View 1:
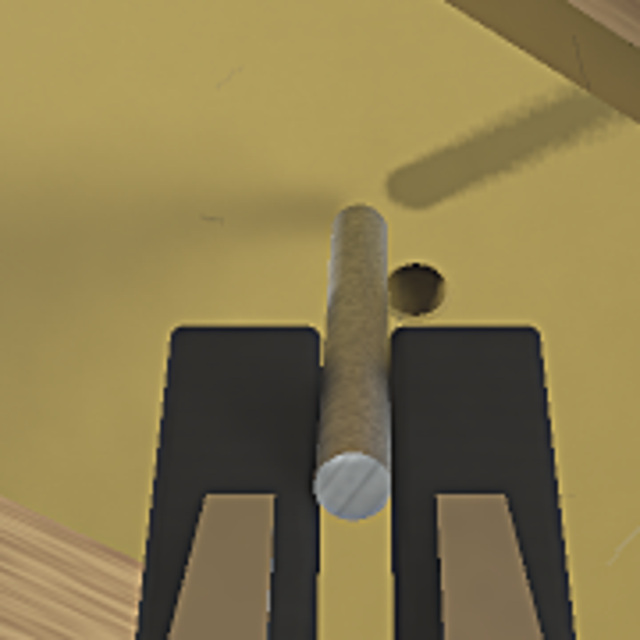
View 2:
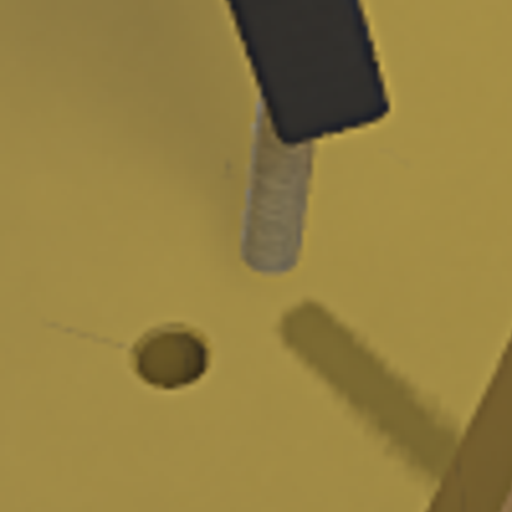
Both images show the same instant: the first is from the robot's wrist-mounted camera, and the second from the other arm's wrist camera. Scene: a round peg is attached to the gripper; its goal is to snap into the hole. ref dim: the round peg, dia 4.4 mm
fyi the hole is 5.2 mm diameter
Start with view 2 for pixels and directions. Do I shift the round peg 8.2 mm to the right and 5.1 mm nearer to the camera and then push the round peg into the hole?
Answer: Not yet. That move goes the wrong way. Tilt the round peg's back end 10° to the left, pivoting on its tip. Move the round peg 8.2 mm to the left and 5.1 mm nearer to the camera. Then slide it straight in.
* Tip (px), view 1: [359, 230]
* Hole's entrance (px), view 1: [415, 293]
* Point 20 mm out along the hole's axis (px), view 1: [422, 443]
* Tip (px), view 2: [269, 251]
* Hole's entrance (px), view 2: [172, 356]
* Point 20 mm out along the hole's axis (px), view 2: [139, 174]
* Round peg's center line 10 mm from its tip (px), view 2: [282, 156]
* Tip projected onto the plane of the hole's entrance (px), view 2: [274, 286]
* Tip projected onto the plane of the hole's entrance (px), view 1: [359, 205]
